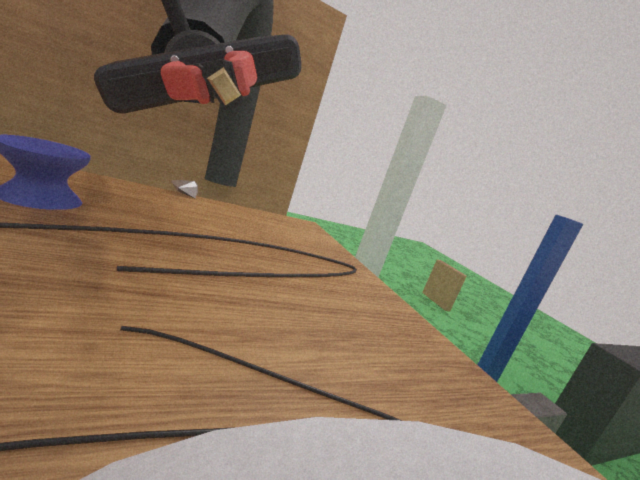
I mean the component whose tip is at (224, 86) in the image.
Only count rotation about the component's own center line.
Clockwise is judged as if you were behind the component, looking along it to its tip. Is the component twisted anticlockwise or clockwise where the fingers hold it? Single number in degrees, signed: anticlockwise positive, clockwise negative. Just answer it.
-20
